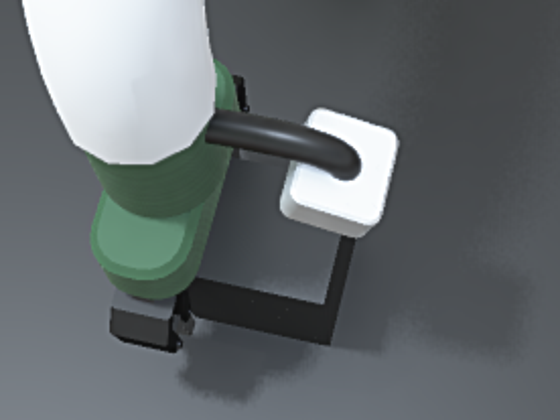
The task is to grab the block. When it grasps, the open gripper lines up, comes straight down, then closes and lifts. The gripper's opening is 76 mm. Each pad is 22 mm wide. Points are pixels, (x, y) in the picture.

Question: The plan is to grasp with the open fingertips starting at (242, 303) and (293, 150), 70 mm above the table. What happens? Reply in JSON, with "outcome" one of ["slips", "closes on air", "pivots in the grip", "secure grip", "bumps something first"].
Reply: {"outcome": "secure grip"}
